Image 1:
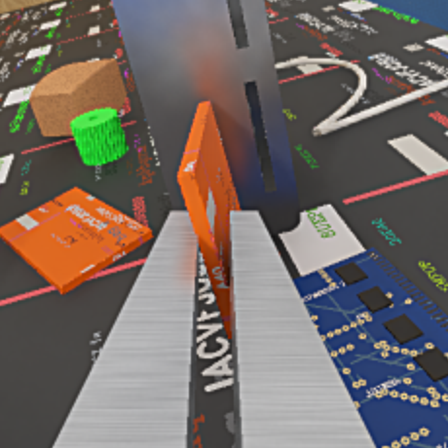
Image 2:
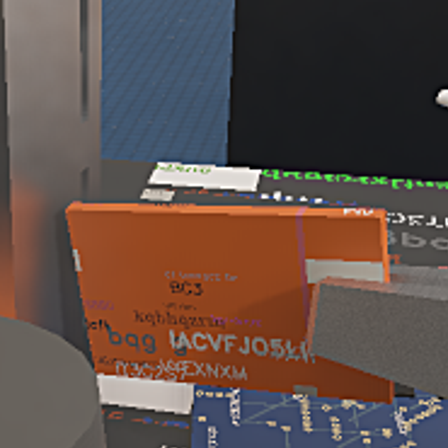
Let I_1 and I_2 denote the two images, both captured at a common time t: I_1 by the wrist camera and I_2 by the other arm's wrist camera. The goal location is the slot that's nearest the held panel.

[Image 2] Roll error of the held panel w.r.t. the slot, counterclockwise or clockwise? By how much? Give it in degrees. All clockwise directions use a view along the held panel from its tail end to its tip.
Counterclockwise, 3°
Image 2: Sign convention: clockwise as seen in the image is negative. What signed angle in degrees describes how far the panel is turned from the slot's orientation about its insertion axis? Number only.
3
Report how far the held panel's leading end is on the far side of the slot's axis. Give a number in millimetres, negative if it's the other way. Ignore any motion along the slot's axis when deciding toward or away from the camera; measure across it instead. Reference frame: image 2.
-12
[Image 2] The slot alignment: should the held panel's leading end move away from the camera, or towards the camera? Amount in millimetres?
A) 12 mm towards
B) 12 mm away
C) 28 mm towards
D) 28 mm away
B
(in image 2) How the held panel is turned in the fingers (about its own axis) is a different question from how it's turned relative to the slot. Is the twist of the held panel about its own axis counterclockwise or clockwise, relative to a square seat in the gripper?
Counterclockwise
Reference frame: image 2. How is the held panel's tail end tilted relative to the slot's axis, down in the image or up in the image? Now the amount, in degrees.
Up, 7°
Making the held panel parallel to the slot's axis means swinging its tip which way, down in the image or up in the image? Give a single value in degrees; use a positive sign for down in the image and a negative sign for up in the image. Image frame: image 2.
-7
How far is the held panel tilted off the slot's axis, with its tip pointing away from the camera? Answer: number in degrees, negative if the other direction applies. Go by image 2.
5
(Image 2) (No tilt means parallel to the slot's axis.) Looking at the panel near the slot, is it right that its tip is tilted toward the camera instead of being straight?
No
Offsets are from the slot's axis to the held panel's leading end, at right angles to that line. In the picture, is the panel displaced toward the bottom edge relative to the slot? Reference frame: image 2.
Yes
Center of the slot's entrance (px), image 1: (260, 139)
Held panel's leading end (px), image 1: (221, 160)
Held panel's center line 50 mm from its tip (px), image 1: (215, 225)
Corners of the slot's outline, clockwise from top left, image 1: (243, 83), (255, 80), (276, 190), (265, 192)
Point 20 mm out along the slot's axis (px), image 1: (265, 166)
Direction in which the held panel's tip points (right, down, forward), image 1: [0.04, -0.32, 0.95]
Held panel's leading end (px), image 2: (84, 290)
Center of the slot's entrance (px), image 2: (85, 252)
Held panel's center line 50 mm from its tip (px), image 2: (300, 304)
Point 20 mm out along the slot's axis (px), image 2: (163, 267)
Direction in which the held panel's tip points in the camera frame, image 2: [-0.86, -0.06, 0.50]
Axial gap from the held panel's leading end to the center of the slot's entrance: 6 mm
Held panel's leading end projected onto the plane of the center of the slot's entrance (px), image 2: (59, 285)
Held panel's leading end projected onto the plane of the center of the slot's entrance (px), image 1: (220, 152)
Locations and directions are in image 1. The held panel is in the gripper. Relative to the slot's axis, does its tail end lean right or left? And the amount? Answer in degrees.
Left, 2°
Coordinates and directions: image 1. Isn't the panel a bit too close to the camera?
No
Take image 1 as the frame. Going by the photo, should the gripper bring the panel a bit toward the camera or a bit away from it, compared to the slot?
A bit toward the camera, 4 mm.
